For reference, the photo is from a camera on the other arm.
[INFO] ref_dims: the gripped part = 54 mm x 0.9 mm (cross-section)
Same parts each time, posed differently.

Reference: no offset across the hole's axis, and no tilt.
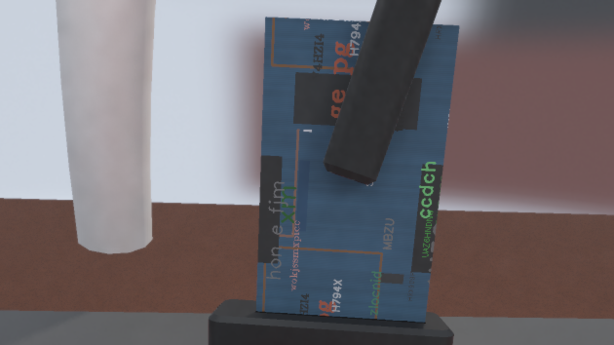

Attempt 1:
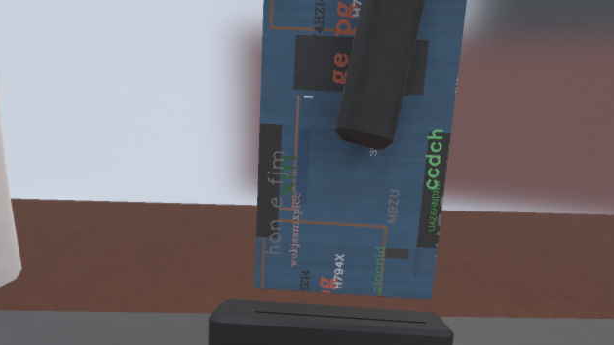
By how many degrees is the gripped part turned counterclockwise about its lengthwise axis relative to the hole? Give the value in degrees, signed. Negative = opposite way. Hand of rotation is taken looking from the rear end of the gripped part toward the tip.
-1.1

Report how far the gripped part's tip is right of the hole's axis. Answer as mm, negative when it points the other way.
0.1

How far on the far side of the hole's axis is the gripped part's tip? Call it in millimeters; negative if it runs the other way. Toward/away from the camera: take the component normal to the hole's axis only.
-4.2

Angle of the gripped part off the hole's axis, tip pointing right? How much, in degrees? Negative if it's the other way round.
0.0

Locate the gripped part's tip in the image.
[342, 293]

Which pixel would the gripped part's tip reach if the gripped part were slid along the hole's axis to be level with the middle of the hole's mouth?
[340, 321]

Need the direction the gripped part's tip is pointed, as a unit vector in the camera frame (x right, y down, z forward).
[-0.05, 0.98, 0.21]
